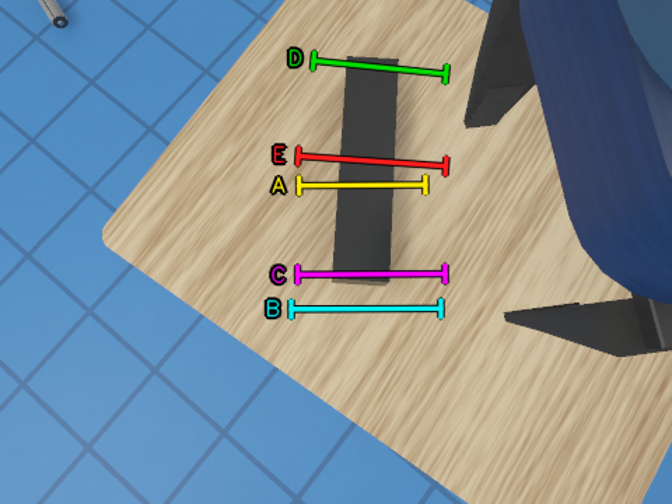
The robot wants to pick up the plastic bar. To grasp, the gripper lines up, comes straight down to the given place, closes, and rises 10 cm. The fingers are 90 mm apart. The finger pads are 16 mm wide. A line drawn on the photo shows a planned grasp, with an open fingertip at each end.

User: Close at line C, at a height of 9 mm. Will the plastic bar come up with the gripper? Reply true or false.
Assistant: true
